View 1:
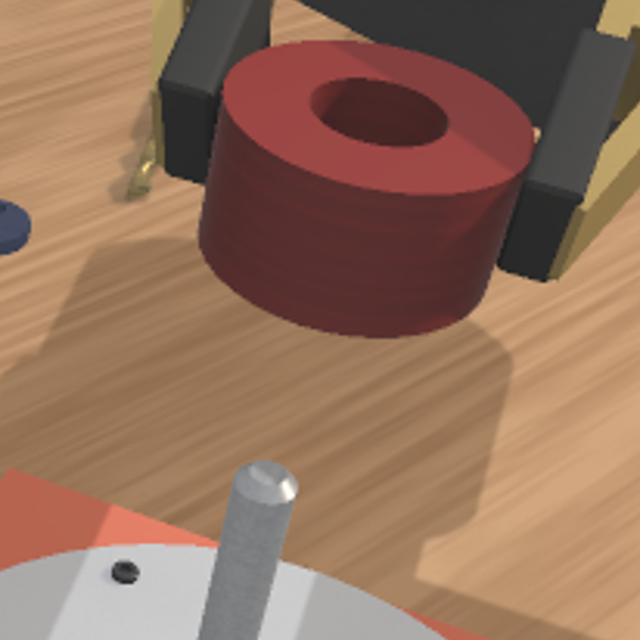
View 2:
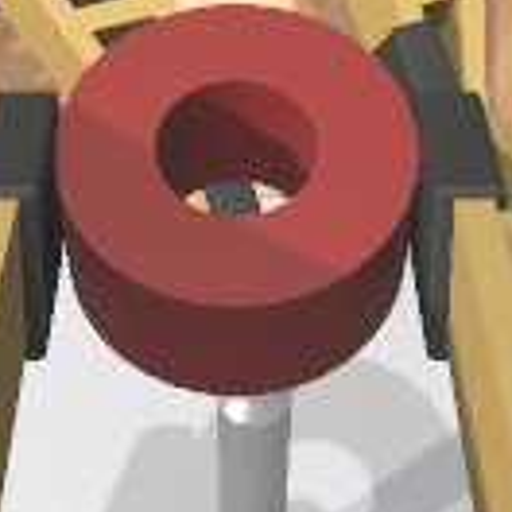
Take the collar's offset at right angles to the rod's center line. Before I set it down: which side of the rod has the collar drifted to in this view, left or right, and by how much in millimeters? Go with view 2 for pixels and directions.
Left, 1.8 millimeters
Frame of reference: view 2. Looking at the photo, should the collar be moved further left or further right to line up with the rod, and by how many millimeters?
Further right, 1.8 mm
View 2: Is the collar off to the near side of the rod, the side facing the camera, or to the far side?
near
